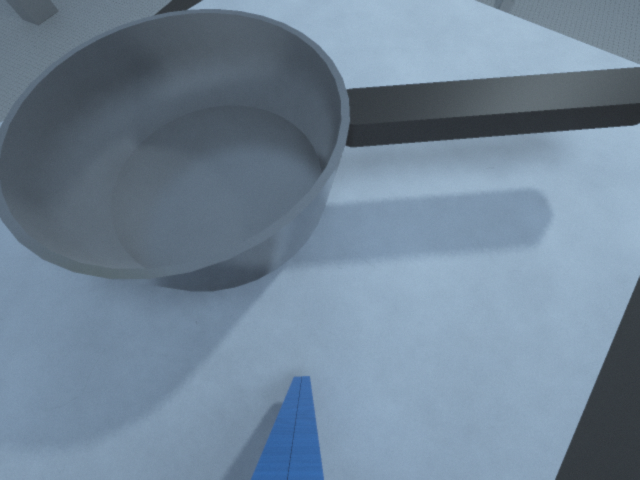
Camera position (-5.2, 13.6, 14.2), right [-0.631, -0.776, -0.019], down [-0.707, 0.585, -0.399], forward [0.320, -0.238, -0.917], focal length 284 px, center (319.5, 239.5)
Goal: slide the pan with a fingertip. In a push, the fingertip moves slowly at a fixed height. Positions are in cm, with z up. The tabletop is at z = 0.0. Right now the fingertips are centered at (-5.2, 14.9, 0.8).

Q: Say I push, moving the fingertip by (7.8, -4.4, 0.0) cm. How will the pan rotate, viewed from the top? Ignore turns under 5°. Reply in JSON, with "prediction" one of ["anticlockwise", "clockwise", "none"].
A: {"prediction": "anticlockwise"}

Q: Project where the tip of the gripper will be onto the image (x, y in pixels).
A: (278, 204)
